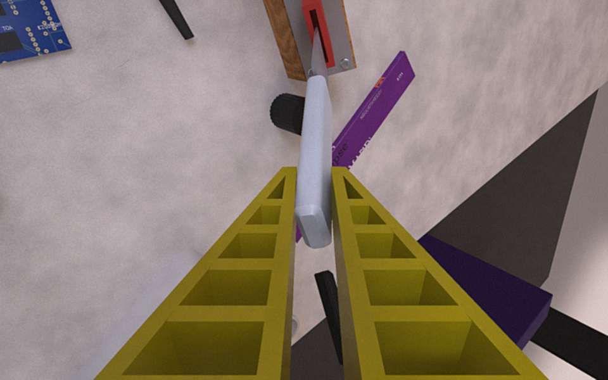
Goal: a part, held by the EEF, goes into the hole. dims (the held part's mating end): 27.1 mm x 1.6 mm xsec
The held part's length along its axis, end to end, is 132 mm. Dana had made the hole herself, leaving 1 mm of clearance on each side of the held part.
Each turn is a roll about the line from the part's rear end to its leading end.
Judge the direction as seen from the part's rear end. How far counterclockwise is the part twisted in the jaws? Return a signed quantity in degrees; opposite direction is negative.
14.3
